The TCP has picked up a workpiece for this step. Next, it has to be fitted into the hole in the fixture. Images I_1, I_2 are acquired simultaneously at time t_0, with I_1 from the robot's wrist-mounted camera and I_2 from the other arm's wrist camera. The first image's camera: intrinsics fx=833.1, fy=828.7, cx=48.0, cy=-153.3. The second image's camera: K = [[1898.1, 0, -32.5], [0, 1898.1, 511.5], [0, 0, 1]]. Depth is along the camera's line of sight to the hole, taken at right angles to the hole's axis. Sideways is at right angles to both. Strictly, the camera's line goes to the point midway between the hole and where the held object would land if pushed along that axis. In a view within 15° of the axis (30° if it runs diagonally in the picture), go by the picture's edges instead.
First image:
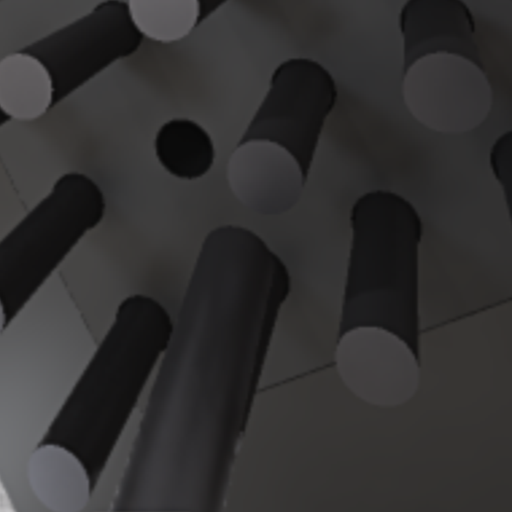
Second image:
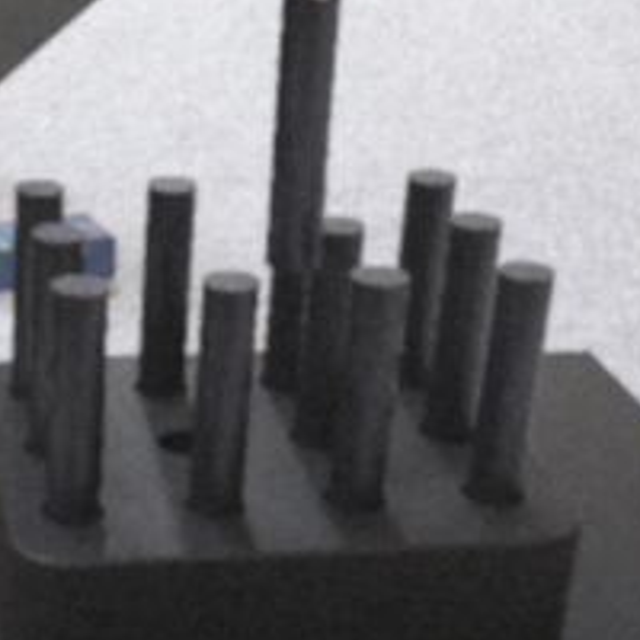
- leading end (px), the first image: (237, 259)
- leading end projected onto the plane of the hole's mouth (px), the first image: (278, 159)
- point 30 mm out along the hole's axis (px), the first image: (126, 226)
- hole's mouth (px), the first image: (184, 148)
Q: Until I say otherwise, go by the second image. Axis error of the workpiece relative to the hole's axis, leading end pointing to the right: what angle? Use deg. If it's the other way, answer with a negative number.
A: 1
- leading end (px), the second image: (292, 260)
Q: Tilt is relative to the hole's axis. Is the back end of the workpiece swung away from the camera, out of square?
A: No
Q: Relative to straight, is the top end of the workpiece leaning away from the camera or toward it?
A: It leans 8 degrees toward the camera.
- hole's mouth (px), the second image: (186, 442)
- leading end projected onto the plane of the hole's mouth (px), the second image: (274, 459)
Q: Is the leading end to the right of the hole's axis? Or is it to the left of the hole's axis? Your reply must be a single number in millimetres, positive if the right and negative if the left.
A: 14.3
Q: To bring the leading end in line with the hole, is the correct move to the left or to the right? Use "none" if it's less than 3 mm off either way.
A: left
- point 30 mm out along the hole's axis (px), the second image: (197, 268)
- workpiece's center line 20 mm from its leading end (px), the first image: (202, 383)
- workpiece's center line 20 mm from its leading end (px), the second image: (301, 138)
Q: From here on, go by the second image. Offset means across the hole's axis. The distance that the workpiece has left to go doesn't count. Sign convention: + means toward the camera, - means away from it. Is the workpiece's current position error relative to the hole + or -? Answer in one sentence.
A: The error is +.
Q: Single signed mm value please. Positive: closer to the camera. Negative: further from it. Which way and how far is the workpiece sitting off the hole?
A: 4.1
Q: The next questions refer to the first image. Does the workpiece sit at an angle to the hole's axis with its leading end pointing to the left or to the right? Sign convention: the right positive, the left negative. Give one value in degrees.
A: -5
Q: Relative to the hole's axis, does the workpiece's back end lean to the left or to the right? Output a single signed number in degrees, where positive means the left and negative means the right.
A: -5
